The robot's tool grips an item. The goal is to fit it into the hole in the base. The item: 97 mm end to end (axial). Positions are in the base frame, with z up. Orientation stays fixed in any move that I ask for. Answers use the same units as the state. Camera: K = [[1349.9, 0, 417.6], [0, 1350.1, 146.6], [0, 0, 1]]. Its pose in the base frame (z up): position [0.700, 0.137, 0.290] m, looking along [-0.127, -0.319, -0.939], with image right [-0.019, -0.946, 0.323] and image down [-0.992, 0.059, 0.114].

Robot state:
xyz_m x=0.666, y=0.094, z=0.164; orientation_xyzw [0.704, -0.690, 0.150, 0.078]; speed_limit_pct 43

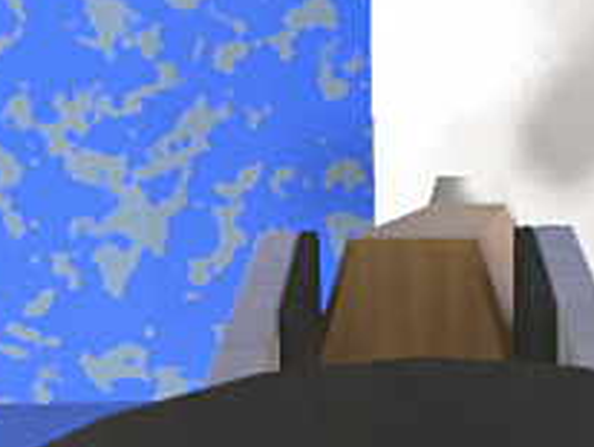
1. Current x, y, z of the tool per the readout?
x=0.666, y=0.094, z=0.164

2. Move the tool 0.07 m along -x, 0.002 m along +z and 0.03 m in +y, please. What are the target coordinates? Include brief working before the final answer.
Now at x=0.666, y=0.094, z=0.164
Move by x=-0.070, y=0.030, z=0.002
x: 0.666 - 0.070 = 0.596
y: 0.094 + 0.030 = 0.124
z: 0.164 + 0.002 = 0.166
=> x=0.596, y=0.124, z=0.166

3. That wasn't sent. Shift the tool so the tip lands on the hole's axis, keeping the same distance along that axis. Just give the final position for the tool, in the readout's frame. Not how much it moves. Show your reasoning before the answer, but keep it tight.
Now at x=0.666, y=0.094, z=0.164
Move by x=-0.002, y=0.000, z=0.000
x: 0.666 - 0.002 = 0.664
y: 0.094 + 0.000 = 0.094
z: 0.164 + 0.000 = 0.164
=> x=0.664, y=0.094, z=0.164
